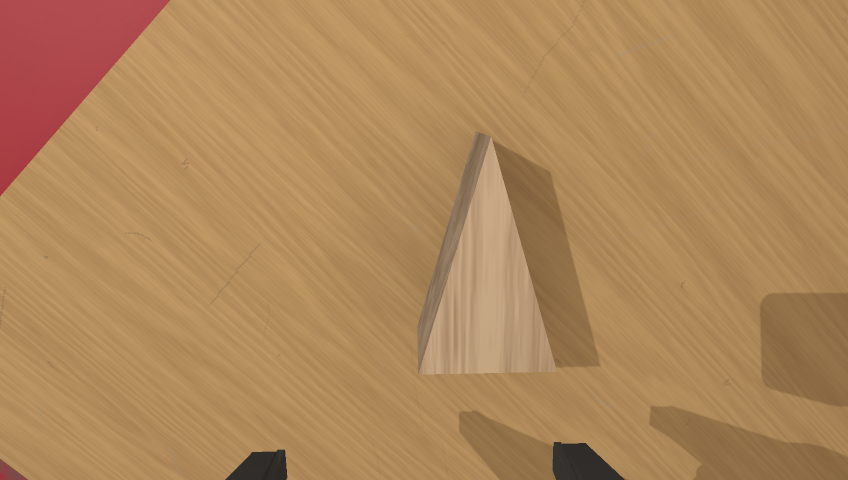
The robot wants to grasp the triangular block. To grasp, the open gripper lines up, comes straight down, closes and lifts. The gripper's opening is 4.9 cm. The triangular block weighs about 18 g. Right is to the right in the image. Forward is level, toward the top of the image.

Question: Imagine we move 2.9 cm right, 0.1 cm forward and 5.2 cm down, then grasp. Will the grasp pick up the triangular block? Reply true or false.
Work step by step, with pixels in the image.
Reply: Open fingertips: (433, 343) and (611, 339)
Their height above the table: 1.3 cm
Way in: a finger hits the triangular block at (434, 362).
Answer: false

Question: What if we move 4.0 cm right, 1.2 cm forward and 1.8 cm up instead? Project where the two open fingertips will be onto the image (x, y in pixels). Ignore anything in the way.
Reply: (524, 461) and (846, 452)
